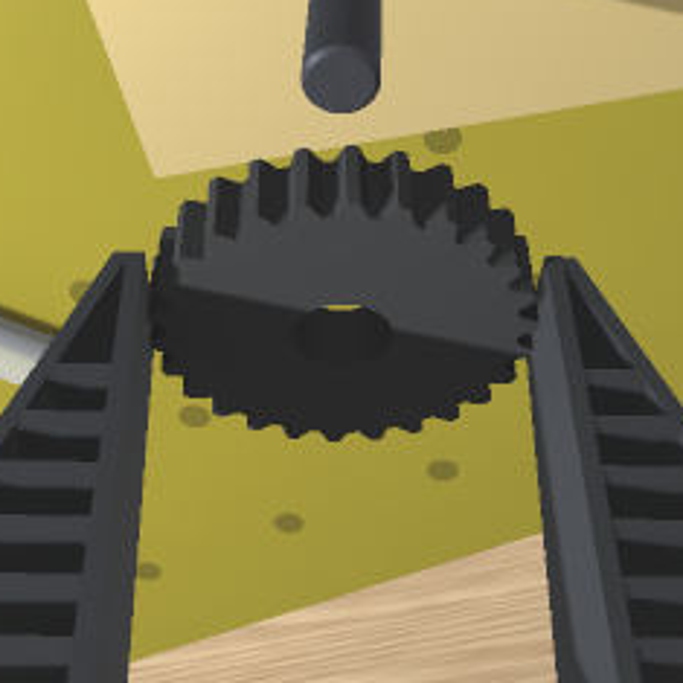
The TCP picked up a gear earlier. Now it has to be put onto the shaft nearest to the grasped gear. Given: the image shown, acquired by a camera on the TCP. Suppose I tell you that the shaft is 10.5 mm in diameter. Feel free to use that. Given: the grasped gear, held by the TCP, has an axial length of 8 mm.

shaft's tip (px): [340, 83]
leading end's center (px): [341, 279]
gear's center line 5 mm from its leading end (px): [342, 314]
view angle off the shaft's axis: 32 degrees
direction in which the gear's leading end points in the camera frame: [0.00, -0.72, 0.70]
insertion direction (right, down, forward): [0.04, -0.58, 0.81]
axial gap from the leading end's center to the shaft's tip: 30.3 mm
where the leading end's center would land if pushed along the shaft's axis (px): [348, 130]
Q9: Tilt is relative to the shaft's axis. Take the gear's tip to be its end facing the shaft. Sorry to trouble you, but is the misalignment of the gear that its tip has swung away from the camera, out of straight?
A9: No
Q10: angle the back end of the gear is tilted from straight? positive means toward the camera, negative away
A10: -10°
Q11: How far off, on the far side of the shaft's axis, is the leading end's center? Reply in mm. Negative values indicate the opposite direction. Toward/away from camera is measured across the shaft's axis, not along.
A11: 7.3
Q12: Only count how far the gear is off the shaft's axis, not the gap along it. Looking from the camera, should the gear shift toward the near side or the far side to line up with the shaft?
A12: Near side
